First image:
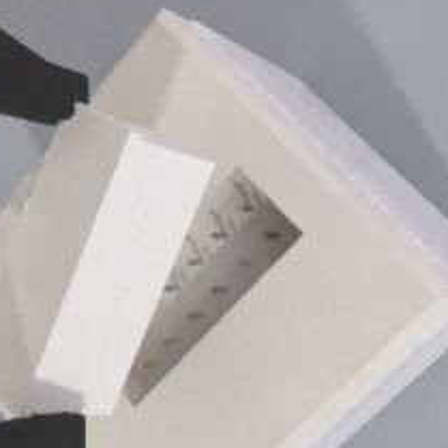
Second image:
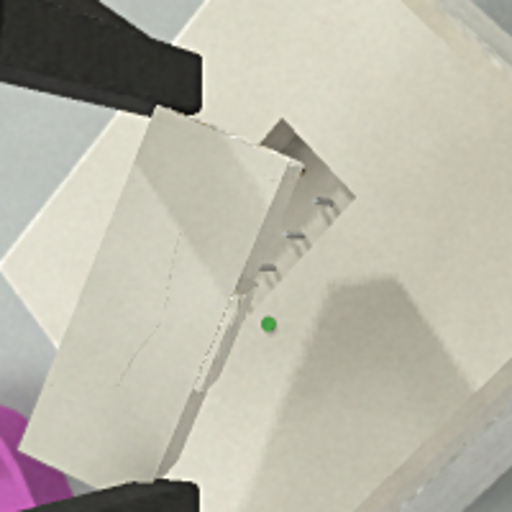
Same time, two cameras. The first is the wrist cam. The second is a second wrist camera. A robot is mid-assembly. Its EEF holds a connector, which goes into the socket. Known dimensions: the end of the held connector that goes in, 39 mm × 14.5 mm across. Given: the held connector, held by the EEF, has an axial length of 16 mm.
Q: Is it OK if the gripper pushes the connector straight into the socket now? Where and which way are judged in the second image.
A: No. Swing the connector's rear end 7.3 degrees toward the top of the picture and 19.2 degrees away from the viewer, pivoting on its leading end. Turn it 20.1 degrees clockwise, as seen from its rear end. Move the connector 3 mm toward the top of the picture and 2 mm away from the viewer. Then guide it straight in.
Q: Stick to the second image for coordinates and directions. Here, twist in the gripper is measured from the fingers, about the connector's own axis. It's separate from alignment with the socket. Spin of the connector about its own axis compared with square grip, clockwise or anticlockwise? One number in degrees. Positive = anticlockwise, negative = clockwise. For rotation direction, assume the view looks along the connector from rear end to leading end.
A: -24.2
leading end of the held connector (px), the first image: (133, 271)
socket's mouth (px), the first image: (184, 289)
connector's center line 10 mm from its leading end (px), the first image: (80, 262)
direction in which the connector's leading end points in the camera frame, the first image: [0.74, 0.17, 0.65]
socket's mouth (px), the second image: (221, 267)
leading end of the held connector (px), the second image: (185, 289)
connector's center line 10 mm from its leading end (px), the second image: (164, 301)
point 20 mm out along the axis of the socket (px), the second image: (131, 264)
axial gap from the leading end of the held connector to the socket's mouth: 12 mm
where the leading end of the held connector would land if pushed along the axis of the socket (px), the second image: (236, 289)
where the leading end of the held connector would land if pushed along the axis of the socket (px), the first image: (171, 270)
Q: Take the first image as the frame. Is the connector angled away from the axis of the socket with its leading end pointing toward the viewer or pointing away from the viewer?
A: toward
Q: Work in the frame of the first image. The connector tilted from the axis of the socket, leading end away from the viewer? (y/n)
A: no
